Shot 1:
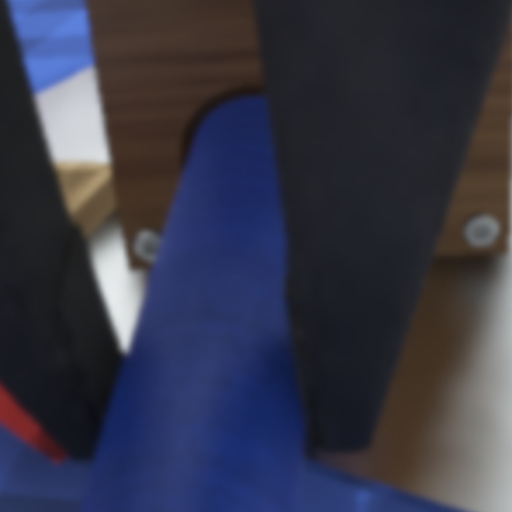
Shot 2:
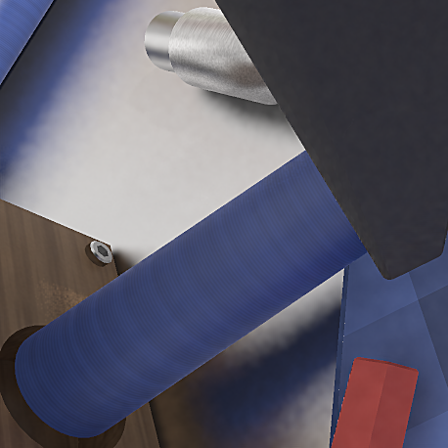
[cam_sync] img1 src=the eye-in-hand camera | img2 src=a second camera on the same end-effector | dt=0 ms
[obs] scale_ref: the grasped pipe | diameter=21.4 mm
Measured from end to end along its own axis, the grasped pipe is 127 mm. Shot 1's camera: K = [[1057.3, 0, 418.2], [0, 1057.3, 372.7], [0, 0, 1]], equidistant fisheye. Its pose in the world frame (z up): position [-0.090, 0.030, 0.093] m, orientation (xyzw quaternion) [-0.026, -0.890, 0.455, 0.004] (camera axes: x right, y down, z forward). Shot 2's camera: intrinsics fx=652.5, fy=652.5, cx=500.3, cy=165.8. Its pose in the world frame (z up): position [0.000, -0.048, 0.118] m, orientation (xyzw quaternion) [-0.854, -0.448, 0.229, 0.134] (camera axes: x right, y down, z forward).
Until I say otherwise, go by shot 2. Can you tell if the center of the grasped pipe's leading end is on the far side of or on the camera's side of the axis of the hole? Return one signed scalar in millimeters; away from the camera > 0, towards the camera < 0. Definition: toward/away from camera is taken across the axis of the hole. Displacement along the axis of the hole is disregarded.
-1.2
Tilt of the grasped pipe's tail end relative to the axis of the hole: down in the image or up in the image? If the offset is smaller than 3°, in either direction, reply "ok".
ok
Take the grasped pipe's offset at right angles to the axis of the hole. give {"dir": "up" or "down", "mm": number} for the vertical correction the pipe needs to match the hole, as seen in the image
{"dir": "down", "mm": 0.7}
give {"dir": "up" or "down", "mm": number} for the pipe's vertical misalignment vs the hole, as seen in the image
{"dir": "up", "mm": 0.7}
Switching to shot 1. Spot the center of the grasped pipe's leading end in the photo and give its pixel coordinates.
(256, 156)
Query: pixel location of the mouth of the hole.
(258, 159)
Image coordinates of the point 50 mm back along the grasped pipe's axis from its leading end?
(224, 320)
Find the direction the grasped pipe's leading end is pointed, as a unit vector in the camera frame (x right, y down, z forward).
[-0.05, -0.58, 0.81]
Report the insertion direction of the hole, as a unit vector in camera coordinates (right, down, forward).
[-0.05, -0.58, 0.81]
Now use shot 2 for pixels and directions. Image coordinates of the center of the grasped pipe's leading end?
(69, 382)
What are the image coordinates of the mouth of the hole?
(67, 389)
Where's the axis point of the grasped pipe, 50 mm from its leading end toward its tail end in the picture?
(303, 224)
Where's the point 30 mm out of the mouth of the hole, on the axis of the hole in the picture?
(206, 295)
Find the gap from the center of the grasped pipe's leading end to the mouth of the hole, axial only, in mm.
1.9 mm
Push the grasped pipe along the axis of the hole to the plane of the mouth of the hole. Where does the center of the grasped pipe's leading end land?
(60, 388)
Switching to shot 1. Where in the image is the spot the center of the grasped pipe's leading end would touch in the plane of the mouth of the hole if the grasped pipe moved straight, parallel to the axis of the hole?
(257, 152)
